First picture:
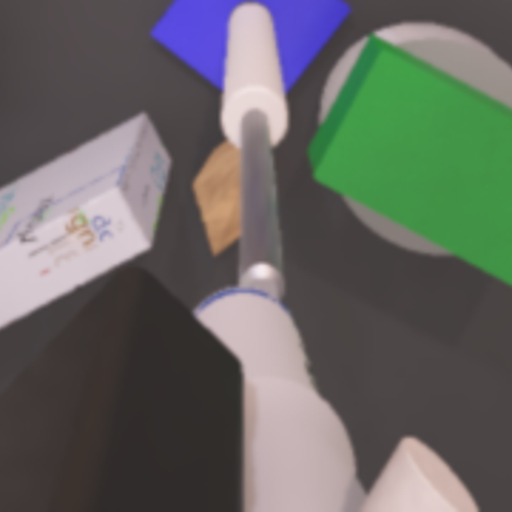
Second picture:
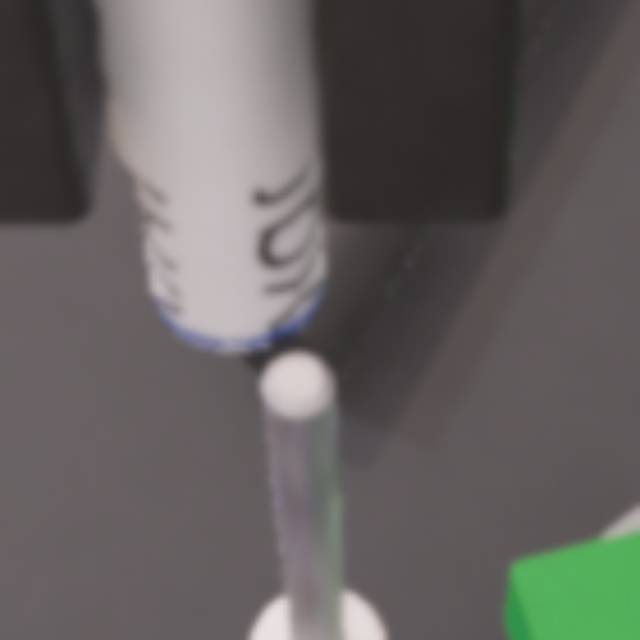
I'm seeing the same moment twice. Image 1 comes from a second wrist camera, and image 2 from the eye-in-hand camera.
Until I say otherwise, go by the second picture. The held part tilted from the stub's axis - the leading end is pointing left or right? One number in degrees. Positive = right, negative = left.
0

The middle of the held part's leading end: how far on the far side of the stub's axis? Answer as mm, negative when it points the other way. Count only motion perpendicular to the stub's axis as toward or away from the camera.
0.5

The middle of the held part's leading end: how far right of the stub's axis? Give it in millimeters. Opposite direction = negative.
-3.5

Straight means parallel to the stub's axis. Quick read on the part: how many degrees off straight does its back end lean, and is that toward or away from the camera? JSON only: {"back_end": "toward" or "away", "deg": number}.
{"back_end": "away", "deg": 10}
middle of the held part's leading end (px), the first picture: (239, 351)
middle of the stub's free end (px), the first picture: (262, 292)
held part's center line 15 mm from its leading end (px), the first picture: (258, 471)
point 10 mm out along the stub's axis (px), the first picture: (265, 358)
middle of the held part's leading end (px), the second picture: (240, 287)
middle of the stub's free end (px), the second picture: (298, 379)
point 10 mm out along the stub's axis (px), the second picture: (292, 307)
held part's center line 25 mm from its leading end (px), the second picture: (209, 12)
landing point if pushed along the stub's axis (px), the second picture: (250, 378)
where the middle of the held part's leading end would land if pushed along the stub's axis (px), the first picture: (240, 270)

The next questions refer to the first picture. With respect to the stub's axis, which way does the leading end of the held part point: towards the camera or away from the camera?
away

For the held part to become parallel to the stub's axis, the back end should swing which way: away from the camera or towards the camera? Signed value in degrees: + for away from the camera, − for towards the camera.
8
